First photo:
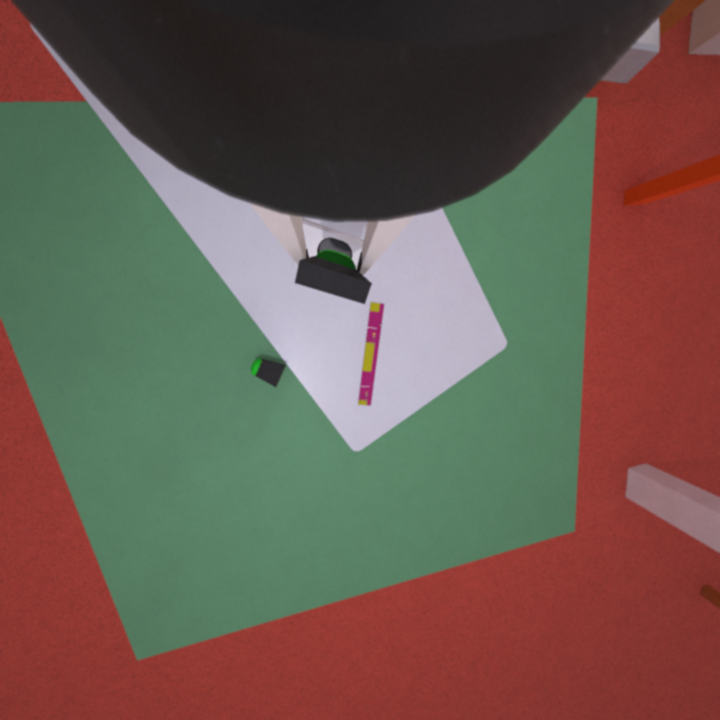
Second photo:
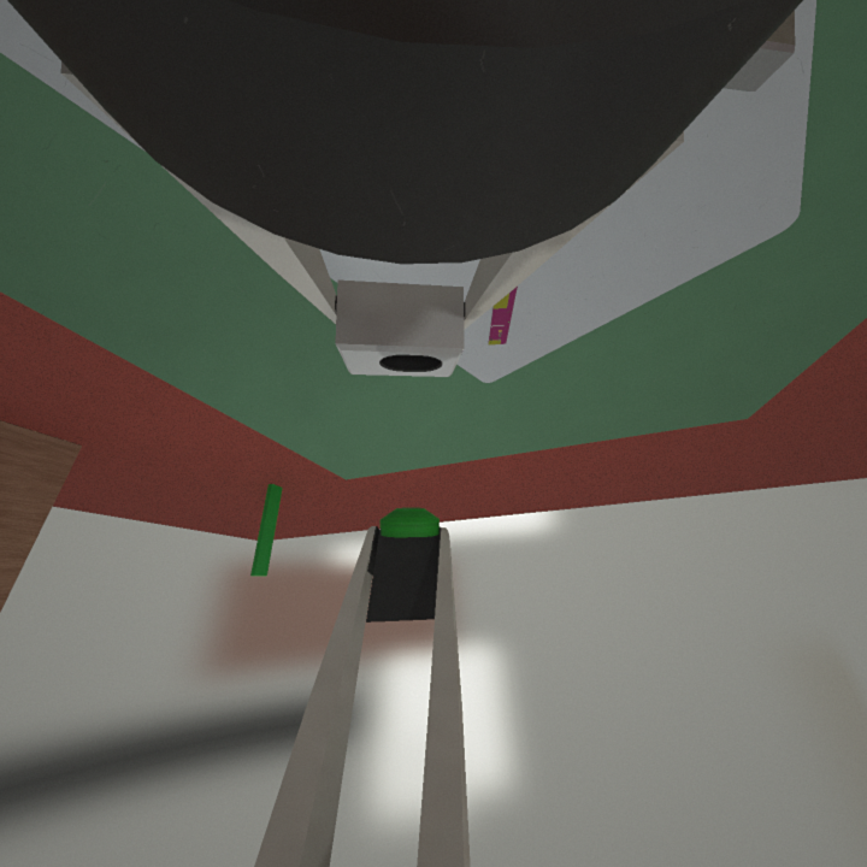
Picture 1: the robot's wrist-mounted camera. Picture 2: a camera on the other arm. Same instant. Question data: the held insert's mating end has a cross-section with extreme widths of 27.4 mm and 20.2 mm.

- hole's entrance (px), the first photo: [334, 253]
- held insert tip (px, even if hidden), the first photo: [334, 267]
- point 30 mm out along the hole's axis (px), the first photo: [334, 259]
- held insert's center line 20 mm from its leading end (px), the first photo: [334, 273]
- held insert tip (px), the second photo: [410, 508]
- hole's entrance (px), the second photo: [411, 364]
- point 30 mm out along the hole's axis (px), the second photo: [411, 424]
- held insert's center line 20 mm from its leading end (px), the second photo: [409, 553]
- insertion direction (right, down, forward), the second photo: [-0.01, -0.99, 0.13]
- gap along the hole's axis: 70 mm
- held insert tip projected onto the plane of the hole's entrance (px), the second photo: [410, 363]
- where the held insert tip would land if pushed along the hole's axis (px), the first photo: [334, 252]
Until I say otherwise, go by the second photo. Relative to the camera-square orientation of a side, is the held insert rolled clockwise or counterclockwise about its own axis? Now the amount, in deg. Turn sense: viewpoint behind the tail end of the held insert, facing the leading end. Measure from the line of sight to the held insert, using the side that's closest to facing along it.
2 degrees clockwise
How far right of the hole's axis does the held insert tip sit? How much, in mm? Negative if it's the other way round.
0
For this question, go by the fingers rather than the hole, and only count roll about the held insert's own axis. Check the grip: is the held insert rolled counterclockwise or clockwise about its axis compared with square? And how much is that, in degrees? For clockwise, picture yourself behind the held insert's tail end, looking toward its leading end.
15 degrees clockwise
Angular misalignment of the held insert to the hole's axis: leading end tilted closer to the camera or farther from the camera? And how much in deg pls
0 degrees
